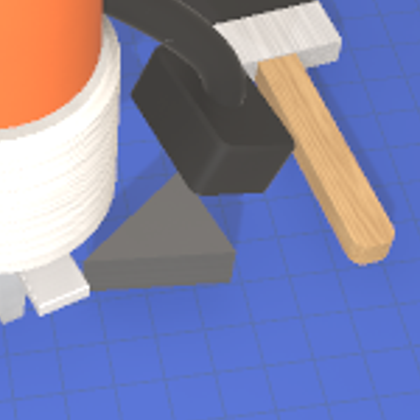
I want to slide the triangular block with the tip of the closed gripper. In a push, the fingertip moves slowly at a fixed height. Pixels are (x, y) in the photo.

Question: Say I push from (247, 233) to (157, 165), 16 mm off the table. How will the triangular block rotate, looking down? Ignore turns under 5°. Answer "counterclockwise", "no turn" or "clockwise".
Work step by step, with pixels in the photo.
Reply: In the photo, it goes mostly left.
The center of mass is at (165, 242). Projected to the push's height, it's at (165, 234).
The push's line passes above the center of mass.
Pushing left, above the center of mass, turns it counterclockwise.
Answer: counterclockwise
